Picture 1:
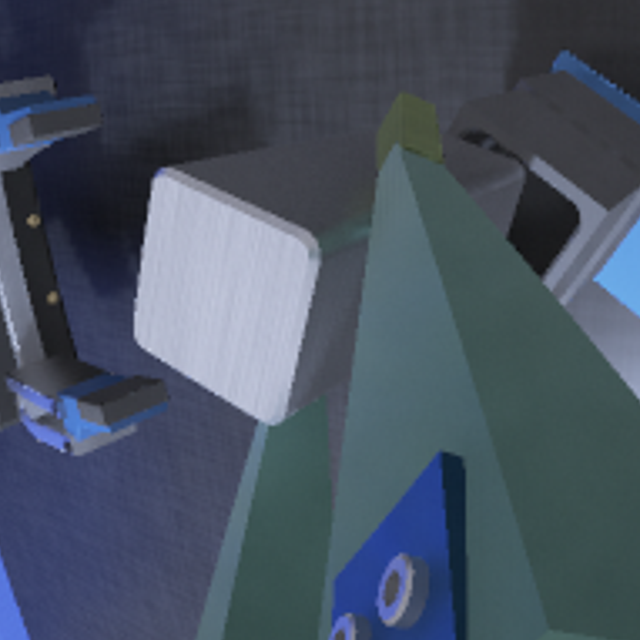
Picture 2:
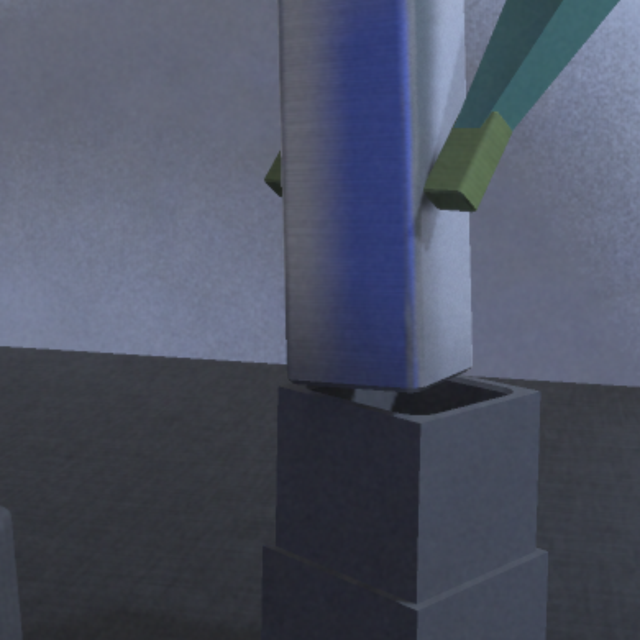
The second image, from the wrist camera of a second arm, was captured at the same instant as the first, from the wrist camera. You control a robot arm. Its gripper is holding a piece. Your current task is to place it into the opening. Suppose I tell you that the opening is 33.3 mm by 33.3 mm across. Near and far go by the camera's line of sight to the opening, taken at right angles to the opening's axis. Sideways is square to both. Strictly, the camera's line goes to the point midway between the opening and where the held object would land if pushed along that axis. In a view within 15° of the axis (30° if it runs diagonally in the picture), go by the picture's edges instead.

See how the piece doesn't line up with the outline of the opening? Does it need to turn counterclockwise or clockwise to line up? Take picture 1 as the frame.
clockwise
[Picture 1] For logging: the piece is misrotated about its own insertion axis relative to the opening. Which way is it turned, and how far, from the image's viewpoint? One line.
counterclockwise 16 degrees
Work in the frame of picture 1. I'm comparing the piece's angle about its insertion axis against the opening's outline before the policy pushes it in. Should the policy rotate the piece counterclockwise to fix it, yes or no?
No.
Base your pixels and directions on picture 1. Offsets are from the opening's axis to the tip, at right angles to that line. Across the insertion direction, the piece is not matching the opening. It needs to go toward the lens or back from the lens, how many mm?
Toward the lens, 4.7 mm.
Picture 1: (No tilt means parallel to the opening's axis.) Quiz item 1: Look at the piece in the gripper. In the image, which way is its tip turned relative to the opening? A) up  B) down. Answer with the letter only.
B
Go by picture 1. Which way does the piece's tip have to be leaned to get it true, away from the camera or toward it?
Toward
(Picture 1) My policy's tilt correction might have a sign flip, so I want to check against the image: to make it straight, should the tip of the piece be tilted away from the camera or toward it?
The tip should be tilted toward the camera.
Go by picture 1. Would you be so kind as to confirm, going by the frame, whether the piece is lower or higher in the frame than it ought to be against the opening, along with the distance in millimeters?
Higher, 8.3 mm
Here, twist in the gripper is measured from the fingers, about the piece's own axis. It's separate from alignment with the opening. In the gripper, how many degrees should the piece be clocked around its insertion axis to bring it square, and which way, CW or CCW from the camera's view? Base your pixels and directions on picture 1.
16° CW
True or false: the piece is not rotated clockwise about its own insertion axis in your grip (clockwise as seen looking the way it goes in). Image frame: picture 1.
True
